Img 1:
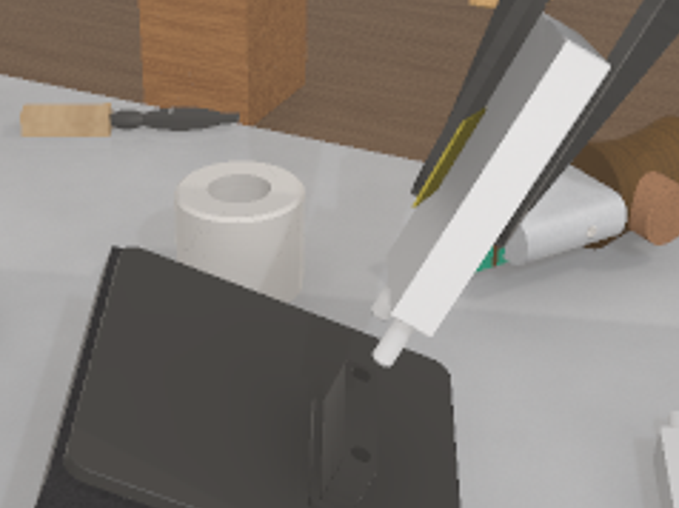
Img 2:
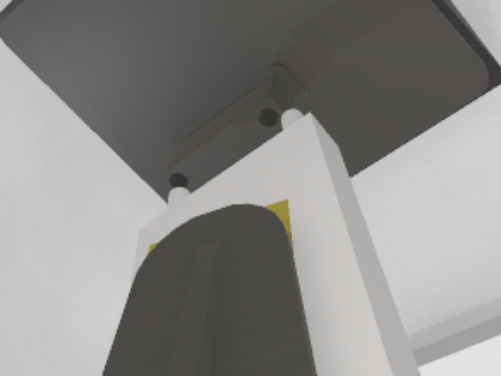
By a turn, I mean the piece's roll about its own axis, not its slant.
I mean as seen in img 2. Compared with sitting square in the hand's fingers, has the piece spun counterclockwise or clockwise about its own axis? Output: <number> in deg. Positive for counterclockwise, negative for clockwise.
+15
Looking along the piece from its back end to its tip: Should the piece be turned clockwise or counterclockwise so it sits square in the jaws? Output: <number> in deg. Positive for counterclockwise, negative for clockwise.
-15
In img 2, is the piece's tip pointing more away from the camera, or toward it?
away
